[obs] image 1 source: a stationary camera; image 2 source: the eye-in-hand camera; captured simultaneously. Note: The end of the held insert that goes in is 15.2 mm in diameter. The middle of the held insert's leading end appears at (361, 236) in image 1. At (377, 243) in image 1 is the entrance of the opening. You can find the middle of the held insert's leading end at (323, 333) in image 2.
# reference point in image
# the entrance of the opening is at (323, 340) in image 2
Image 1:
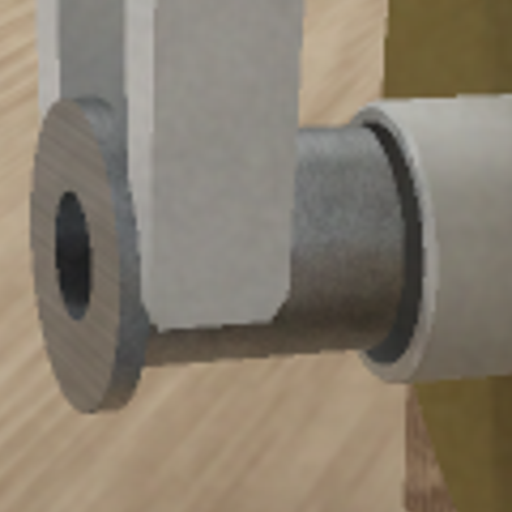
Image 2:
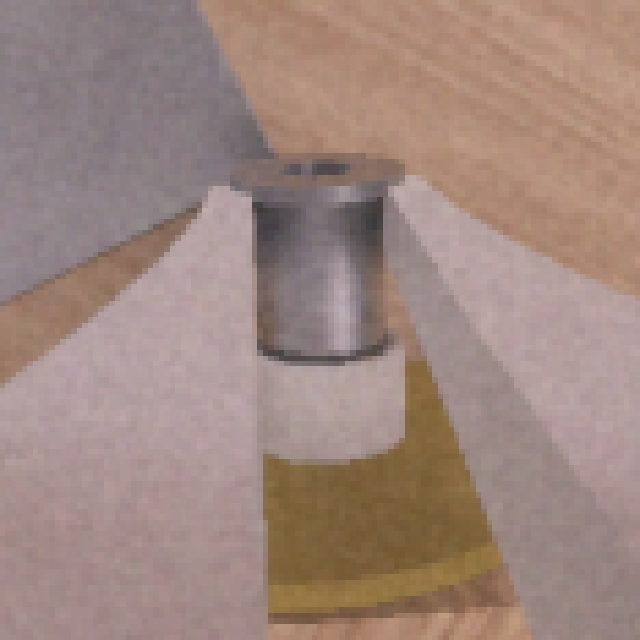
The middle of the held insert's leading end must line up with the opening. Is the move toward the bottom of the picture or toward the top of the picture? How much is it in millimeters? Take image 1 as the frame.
down, 0.5 mm
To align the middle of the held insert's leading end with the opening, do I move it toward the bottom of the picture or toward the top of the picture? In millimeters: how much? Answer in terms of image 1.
down, 0.5 mm
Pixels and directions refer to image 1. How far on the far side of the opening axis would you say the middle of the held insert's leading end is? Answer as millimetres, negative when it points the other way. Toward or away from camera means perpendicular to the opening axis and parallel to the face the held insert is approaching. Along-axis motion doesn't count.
-0.1
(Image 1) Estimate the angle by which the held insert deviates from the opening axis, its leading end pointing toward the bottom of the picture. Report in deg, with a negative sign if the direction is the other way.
0
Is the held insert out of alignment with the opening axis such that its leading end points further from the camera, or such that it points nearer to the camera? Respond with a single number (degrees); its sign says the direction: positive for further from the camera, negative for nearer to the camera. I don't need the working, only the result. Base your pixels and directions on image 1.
0
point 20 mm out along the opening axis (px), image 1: (90, 262)
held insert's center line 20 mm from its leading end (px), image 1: (73, 256)
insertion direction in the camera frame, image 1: [0.91, -0.07, 0.41]
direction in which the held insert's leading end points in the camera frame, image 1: [0.91, -0.07, 0.41]
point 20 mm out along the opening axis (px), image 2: (316, 177)
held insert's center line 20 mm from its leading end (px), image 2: (316, 169)
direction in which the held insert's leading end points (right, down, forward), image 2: [0.03, 0.99, 0.14]
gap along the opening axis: 1.1 mm
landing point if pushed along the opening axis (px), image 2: (323, 342)
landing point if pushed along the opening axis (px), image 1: (377, 235)
